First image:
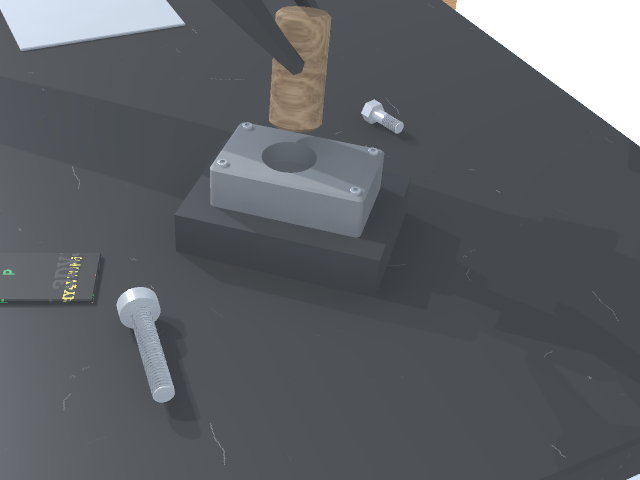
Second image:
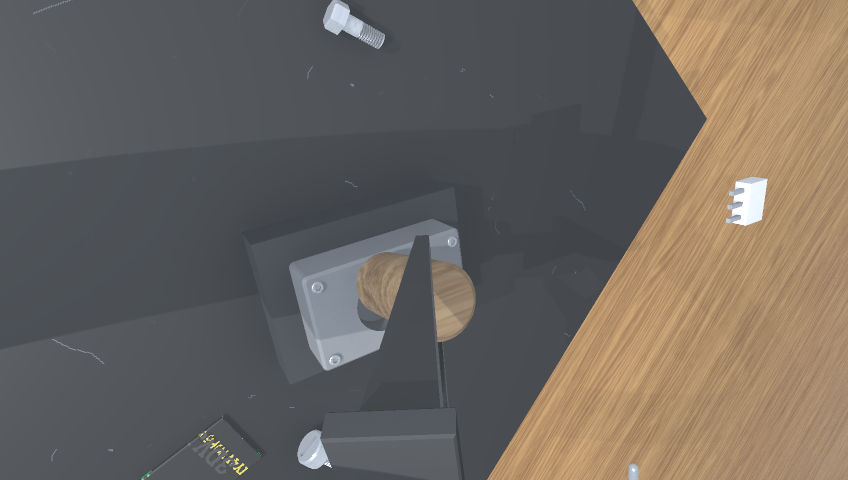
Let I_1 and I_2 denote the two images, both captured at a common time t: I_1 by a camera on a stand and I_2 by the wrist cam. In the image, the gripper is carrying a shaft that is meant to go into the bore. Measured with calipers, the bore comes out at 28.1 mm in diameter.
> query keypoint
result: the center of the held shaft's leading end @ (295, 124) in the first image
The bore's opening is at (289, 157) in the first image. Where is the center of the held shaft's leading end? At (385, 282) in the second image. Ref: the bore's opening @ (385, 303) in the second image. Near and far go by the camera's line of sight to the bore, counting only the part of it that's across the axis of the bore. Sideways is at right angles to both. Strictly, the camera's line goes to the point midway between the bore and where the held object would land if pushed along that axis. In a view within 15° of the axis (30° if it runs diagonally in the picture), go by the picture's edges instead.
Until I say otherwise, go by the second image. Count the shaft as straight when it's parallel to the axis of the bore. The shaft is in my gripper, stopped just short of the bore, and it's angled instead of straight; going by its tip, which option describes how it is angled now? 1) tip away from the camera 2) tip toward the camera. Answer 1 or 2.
1
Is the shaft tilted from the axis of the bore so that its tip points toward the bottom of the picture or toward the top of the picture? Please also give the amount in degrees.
Down, 6 degrees
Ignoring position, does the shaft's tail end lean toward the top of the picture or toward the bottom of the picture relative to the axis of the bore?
Up
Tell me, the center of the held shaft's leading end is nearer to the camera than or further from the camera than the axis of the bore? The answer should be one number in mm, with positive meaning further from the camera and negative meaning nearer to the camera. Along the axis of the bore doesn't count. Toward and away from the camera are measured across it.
-13
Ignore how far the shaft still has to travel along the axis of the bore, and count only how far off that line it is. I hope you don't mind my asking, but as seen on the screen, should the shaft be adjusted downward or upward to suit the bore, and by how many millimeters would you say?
Downward, 7 mm
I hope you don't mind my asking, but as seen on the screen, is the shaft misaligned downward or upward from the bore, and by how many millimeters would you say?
Upward, 7 mm
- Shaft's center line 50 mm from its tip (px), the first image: (302, 27)
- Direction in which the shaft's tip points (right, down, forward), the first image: [-0.08, 0.90, 0.42]
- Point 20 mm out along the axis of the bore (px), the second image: (404, 319)
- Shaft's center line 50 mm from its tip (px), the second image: (433, 299)
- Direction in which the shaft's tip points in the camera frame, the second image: [-0.41, -0.04, 0.91]
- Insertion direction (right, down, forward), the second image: [-0.48, -0.25, 0.84]
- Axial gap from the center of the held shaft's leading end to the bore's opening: 10 mm
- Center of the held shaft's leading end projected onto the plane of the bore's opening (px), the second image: (376, 275)
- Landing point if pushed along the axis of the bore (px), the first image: (294, 141)
